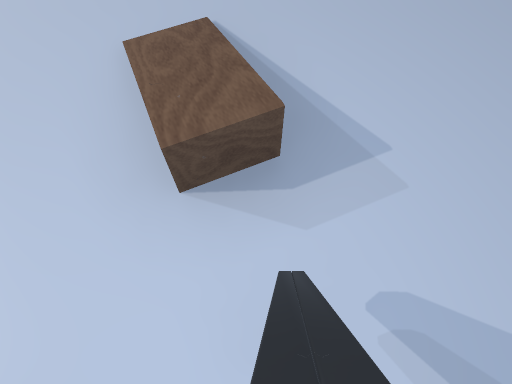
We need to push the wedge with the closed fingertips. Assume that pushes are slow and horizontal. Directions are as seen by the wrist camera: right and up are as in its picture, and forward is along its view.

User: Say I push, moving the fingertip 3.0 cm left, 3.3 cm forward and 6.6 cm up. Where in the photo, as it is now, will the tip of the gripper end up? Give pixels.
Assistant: (206, 91)

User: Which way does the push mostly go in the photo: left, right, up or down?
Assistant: up

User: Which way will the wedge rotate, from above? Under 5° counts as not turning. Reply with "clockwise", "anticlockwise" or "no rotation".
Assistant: no rotation
